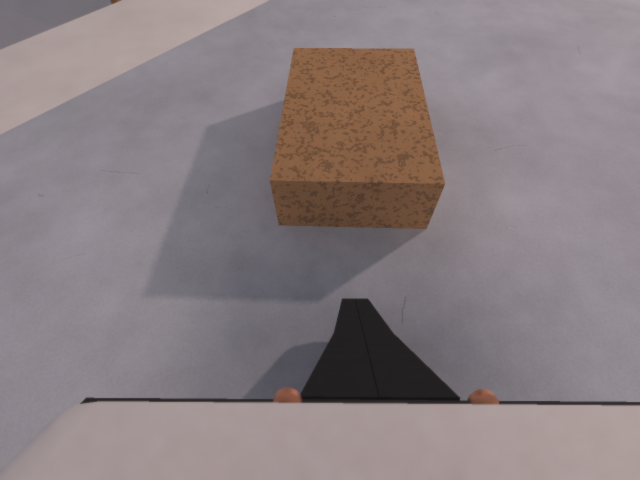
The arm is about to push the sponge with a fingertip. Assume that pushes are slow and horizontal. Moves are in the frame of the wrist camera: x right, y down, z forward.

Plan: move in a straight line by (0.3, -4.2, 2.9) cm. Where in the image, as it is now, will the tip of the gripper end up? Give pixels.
(353, 199)

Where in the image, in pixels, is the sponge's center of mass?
(352, 128)

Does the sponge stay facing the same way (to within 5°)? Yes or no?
Yes

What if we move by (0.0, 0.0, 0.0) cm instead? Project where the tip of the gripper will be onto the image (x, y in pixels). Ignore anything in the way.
(354, 306)

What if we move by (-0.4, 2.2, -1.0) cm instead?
(345, 377)
